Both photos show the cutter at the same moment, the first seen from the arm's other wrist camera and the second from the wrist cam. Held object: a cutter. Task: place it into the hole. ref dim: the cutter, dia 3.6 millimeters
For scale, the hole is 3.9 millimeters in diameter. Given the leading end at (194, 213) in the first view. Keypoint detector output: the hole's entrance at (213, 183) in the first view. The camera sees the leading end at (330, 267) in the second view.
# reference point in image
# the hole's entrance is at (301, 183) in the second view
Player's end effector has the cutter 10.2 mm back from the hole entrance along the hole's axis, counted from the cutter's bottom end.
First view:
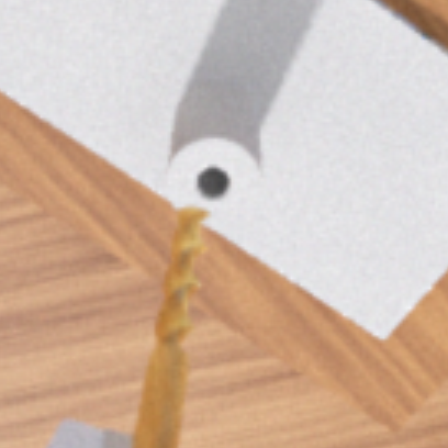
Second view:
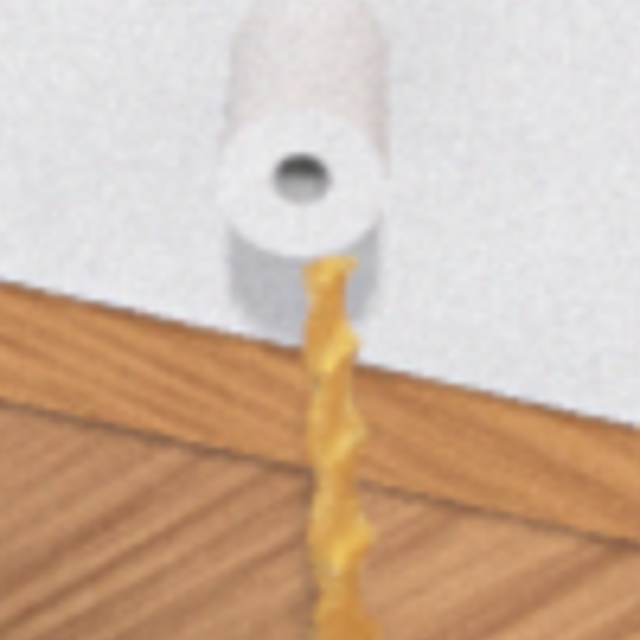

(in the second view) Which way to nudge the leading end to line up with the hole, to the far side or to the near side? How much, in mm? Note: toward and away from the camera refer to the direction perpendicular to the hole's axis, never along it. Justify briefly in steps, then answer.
The second view: leading end at (330, 267), hole at (301, 183)
The first view: leading end at (194, 213), hole at (213, 183)
Let g be the gap along the axis, d the offset away from the second view's camera, and s the offset to the right in the second view
s ≈ 2.1 mm
In the second view it looks 5.1 mm out along the axis: 0.49 g + 0.87 d - 0.01 s = 5.1
In the first view it looks 3.4 mm out along the axis: 0.41 g - 0.85 d - 0.32 s = 3.4
Solving: g = 10.2 mm, d = 0.1 mm
=> 0.1 mm to the near side
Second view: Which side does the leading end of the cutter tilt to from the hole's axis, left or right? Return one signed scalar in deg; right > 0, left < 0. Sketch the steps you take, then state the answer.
Leading end at (330, 267)
30 mm back along its center line: (343, 580)
If it were straight, that would be at (318, 561)
The difference has a component of 26.5 px right
At about 19.01 px/mm, that's 26.5 / 19.01 = 1.4 mm
Its tail end leans asin(1.4 / 30) = 3° that way, so its leading end points left
=> -3
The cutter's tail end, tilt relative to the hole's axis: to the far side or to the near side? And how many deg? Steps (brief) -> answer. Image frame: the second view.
Leading end at (330, 267)
30 mm back along its center line: (343, 580)
If it were straight, that would be at (318, 561)
The difference has a component of 18.4 px to the far side
At about 15.45 px/mm, that's 18.4 / 15.45 = 1.2 mm
Its tail end leans asin(1.2 / 30) = 2° that way, so its leading end points to the near side
=> 2° to the far side
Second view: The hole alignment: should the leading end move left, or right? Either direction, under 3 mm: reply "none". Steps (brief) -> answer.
Leading end at (330, 267), hole at (301, 183)
Gap along the axis ≈ 10.2 mm
Pushed straight in, it lands at (333, 187)
Its miss has a component of 32.2 px right
Scale that way ≈ 15.37 px/mm
Offset = 32.2 / 15.37 = 2.1 mm
=> none
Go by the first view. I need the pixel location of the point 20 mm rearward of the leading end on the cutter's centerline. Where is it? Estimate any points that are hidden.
(180, 292)
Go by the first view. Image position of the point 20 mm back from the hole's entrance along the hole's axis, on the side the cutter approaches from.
(208, 263)
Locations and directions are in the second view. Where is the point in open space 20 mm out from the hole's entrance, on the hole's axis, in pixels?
(291, 349)
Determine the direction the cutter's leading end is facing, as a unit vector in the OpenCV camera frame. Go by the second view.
[-0.02, -0.49, 0.87]
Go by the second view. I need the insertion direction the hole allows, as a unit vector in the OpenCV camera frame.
[0.02, -0.45, 0.89]
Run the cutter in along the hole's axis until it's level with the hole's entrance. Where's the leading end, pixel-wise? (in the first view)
(197, 175)
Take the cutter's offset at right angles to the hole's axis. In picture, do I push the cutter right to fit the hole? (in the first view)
Yes
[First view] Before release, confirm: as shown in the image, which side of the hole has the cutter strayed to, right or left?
Left
